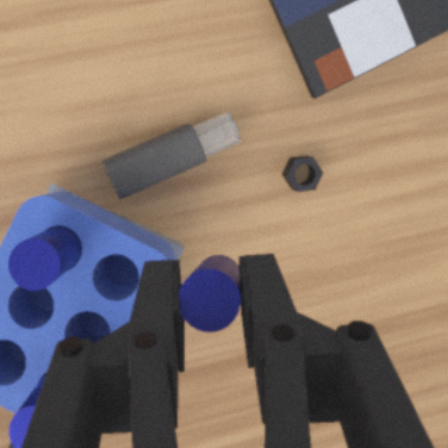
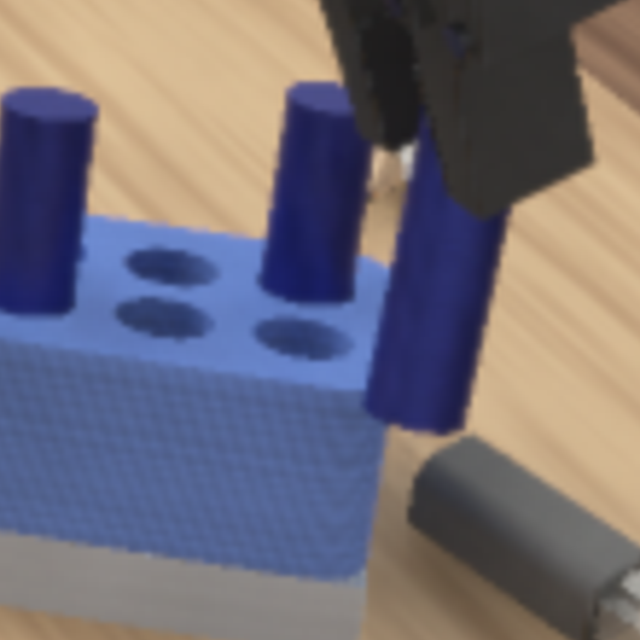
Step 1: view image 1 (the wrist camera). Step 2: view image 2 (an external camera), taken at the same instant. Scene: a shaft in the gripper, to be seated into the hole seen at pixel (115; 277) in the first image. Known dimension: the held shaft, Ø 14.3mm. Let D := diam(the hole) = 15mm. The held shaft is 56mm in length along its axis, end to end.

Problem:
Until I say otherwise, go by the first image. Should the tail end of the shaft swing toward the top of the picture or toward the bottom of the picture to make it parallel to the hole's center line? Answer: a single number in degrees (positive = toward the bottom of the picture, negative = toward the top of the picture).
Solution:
5
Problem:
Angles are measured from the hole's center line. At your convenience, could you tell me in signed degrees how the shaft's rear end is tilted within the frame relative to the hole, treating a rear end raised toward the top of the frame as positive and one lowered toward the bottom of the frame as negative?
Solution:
+5°
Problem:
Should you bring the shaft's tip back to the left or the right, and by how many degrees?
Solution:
The left, 4°
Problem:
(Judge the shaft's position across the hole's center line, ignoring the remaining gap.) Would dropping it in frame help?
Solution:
Yes
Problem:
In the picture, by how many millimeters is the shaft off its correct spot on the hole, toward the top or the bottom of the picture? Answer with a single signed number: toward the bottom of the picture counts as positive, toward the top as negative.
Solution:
-1 mm
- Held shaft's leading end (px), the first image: (219, 277)
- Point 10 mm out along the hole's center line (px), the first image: (111, 283)
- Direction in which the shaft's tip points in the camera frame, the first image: [0.10, 0.09, 0.99]
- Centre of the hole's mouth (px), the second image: (303, 338)
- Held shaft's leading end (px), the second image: (413, 415)
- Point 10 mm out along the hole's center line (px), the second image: (312, 275)
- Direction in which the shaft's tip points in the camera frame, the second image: [-0.15, 0.96, 0.23]
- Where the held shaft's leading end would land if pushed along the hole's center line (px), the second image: (410, 436)
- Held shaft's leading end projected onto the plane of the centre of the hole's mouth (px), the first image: (218, 275)
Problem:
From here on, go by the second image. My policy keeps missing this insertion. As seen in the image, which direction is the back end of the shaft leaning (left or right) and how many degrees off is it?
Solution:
Right, 3 degrees
